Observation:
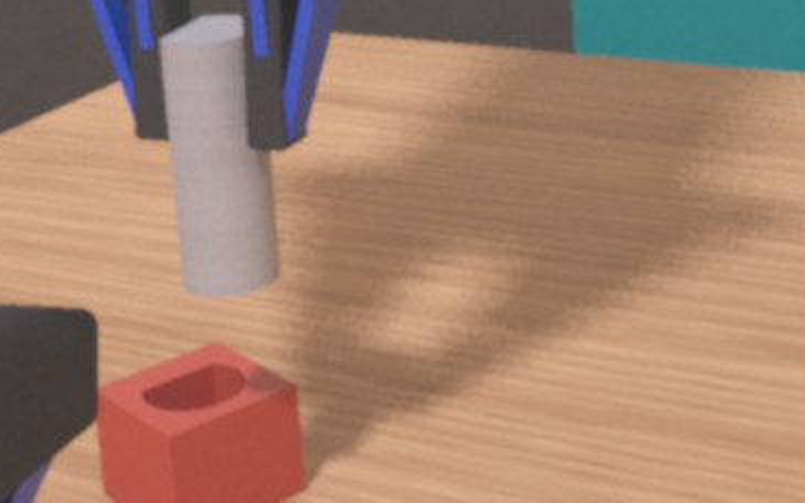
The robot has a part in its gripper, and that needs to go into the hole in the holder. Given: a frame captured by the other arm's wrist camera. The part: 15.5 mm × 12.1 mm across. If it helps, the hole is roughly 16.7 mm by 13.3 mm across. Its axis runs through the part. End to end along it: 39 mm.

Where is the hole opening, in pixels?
(194, 386)

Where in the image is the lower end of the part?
(229, 276)

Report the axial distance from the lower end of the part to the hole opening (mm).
23.1 mm

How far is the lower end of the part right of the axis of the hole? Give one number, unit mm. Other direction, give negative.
+7.0

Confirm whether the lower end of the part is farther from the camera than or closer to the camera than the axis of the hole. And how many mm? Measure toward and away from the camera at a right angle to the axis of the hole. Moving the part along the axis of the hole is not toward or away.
closer, 13.4 mm

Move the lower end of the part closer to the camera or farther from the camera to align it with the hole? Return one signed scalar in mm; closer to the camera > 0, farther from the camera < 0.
-13.4

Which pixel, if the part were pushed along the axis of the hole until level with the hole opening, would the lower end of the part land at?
(242, 418)

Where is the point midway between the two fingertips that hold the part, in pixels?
(221, 137)

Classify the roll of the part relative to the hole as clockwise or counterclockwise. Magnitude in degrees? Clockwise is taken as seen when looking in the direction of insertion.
counterclockwise, 29.4 degrees

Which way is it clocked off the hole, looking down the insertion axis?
Counterclockwise

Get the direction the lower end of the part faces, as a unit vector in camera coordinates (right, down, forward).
[0.07, 0.98, 0.16]

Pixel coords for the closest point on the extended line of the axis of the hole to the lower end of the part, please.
(181, 249)

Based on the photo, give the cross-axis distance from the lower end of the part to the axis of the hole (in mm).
15.1 mm
